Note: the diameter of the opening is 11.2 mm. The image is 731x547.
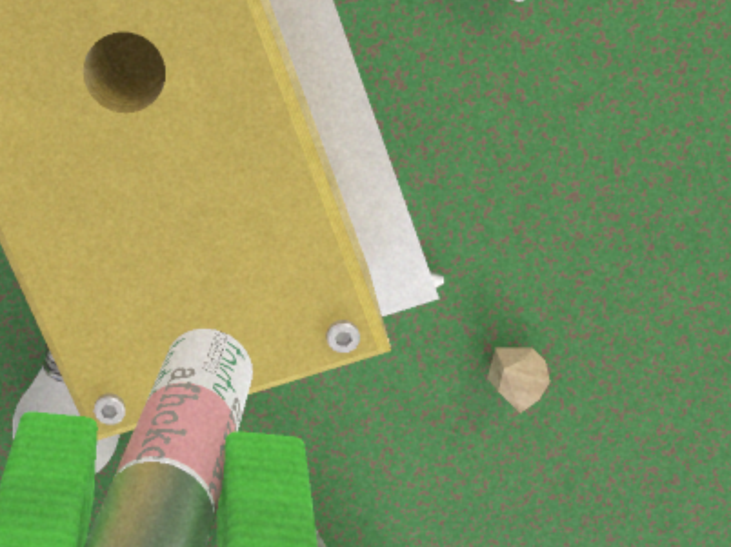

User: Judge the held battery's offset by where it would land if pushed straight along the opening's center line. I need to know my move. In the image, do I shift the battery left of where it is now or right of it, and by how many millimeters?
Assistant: Left of it, 18.4 mm
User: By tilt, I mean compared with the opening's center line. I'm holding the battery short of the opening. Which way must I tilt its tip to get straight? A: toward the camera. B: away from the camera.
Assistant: B
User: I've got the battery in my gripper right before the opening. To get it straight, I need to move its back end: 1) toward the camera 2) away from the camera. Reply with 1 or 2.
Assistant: 1
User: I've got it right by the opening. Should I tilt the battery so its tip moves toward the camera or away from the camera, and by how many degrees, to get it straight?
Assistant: Tip away from the camera, 3.4°
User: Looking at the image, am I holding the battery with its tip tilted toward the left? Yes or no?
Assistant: No
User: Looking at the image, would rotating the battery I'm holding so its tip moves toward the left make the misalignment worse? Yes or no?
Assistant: No
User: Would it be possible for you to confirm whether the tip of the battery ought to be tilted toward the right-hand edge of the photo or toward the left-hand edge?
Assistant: It ought to be tilted toward the left-hand edge.
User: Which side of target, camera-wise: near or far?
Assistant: Far.
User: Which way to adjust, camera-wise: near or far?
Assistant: Near.
